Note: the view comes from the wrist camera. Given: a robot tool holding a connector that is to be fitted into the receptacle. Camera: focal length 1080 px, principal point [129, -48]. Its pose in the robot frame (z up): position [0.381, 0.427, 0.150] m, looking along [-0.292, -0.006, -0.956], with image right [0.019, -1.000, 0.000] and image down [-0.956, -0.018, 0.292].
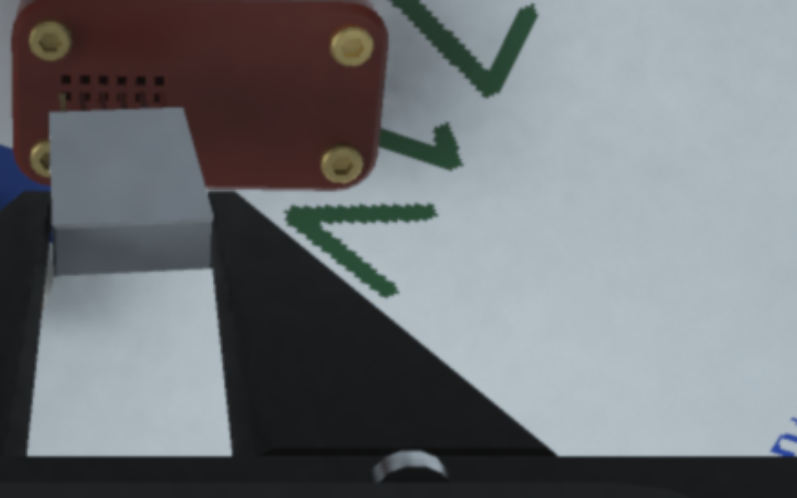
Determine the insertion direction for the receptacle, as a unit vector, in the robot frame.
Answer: [0.00, 0.00, -1.00]
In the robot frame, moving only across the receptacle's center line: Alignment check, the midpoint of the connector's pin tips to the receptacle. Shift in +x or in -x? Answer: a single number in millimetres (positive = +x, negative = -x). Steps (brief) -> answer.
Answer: Move right ≈ 0.1 mm, along [-0.02, -1.00, 0.00]
Move away from the camera ≈ 2.0 mm, along [-1.00, 0.02, 0.00]
x: 0.1 × -0.02 + 2.0 × -1.0 = -2.0 mm
Answer: -2.0
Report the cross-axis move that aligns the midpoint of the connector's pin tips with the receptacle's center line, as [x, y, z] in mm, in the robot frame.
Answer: [-2.0, 0.0, 0.0]
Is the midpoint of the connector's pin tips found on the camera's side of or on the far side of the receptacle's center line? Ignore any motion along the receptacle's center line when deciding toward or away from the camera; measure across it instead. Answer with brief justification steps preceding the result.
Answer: Tip at [112, 103], receptacle at [113, 89]
Gap along the axis ≈ 8.9 mm
Pushed straight in, it lands at [113, 76]
Its miss has a component of 13.3 px towards the camera
Scale that way ≈ 6.74 px/mm
Offset = 13.3 / 6.74 = 2.0 mm
Answer: camera's side
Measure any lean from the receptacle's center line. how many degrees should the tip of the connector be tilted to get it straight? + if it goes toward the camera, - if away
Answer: -2°
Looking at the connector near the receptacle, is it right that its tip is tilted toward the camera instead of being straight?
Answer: Yes
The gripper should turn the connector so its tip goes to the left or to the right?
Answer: So the tip goes to the right.
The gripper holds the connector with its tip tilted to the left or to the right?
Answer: The tip is tilted to the left.
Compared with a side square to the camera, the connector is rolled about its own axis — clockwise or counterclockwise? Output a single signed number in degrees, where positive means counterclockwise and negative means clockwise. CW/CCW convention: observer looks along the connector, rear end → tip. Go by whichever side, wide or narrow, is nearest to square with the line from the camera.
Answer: -7
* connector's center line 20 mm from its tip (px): [124, 186]
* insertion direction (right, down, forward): [0.00, -0.29, 0.96]
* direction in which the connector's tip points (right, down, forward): [-0.08, -0.33, 0.94]
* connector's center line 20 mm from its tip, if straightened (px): [109, 180]
